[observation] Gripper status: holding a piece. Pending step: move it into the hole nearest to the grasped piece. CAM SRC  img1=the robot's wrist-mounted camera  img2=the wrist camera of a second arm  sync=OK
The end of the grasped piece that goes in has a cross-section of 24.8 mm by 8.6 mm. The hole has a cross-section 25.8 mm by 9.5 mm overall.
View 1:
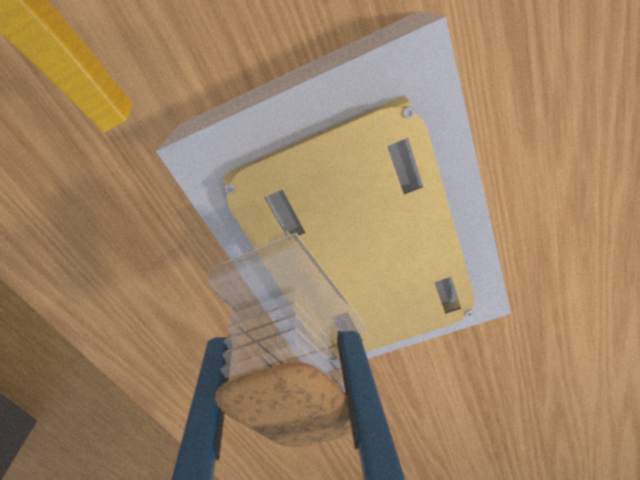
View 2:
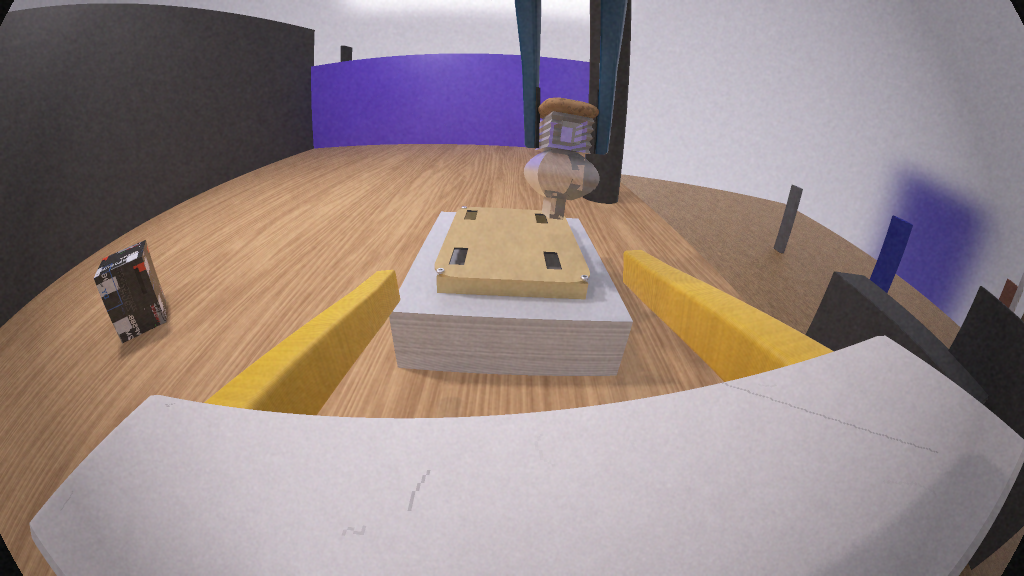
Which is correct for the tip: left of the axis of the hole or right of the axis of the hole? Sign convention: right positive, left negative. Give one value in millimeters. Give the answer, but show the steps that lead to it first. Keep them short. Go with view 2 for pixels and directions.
Tip at (551, 216), hole at (552, 260)
Gap along the axis ≈ 28.4 mm
Pushed straight in, it lands at (547, 257)
Its miss has a component of 5.1 px left
Scale that way ≈ 1.55 px/mm
Offset = 5.1 / 1.55 = 3.3 mm
Answer: -3.3

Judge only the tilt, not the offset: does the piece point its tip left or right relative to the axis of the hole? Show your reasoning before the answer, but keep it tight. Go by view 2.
Tip at (551, 216)
50 mm back along its center line: (562, 136)
If it were straight, that would be at (559, 135)
The difference has a component of 2.5 px right
At about 1.69 px/mm, that's 2.5 / 1.69 = 1.5 mm
Its tail end leans asin(1.5 / 50) = 2° that way, so its tip points left
Answer: Left

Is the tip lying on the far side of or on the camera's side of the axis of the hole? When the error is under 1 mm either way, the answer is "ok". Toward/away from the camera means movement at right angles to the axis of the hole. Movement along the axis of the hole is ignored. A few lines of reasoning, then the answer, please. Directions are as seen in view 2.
View 2: tip at (551, 216), hole at (552, 260)
View 1: tip at (292, 252), hole at (285, 215)
Let g be the gap along the axis, d the offset away from view 2's camera, and s the offset to the right in view 2
s ≈ -3.3 mm
In view 2 it looks 26.9 mm out along the axis: 0.91 g + 0.42 d = 26.9
In view 1 it looks 15.1 mm out along the axis: 0.49 g + 0.82 d + 0.3 s = 15.1
Solving: g = 28.3 mm, d = 2.7 mm
Answer: Far side

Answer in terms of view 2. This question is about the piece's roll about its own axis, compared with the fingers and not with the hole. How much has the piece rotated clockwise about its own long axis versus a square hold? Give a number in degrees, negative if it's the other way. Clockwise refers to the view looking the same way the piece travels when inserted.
-29

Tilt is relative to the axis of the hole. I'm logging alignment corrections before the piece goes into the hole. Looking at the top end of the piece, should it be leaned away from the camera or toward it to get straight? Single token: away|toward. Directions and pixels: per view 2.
toward

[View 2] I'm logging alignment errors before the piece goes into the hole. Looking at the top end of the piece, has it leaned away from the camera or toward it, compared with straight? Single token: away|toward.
away

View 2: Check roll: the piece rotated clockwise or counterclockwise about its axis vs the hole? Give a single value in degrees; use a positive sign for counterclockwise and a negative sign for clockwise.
4

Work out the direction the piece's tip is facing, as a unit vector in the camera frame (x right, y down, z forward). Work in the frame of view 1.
[-0.06, -0.70, 0.71]

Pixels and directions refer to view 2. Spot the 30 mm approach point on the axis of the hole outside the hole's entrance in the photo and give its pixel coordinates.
(557, 215)

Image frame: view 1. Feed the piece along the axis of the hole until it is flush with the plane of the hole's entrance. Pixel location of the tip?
(293, 218)
